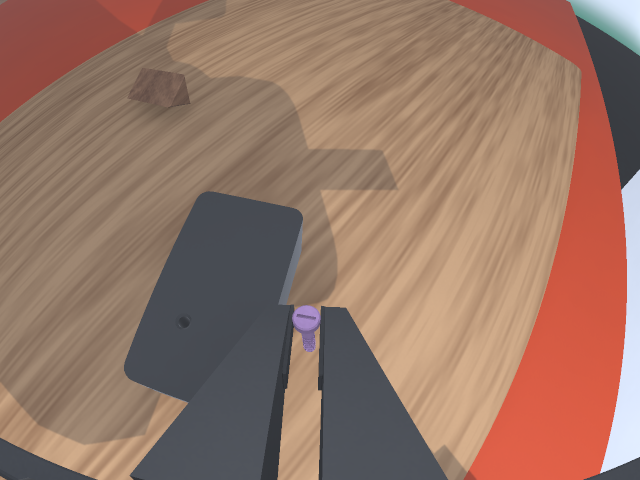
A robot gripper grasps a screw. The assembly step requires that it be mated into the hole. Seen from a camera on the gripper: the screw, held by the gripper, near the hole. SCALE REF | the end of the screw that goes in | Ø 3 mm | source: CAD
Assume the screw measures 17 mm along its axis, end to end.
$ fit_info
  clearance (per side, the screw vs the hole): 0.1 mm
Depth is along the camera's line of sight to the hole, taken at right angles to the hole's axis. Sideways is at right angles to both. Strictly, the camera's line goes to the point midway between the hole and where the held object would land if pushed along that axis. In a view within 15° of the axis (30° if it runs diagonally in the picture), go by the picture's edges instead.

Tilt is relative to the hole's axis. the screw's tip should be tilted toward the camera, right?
no
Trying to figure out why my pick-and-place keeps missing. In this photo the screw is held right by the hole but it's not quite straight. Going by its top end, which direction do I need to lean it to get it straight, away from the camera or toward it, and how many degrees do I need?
Toward the camera, 7°
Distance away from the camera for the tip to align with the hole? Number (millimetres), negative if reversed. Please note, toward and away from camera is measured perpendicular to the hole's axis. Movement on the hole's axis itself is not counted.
20.4
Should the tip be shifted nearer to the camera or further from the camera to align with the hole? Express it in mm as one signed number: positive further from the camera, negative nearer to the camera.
20.4
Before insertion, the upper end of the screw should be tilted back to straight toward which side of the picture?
Right
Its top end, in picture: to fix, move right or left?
right
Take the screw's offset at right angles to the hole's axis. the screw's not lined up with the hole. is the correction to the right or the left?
to the left
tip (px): [309, 346]
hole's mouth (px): [183, 321]
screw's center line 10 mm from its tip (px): [307, 330]
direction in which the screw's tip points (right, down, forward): [0.01, 0.61, 0.79]
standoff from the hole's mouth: 2.5 mm
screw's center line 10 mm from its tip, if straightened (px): [311, 335]
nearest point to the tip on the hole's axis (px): [180, 318]
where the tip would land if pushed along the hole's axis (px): [309, 349]
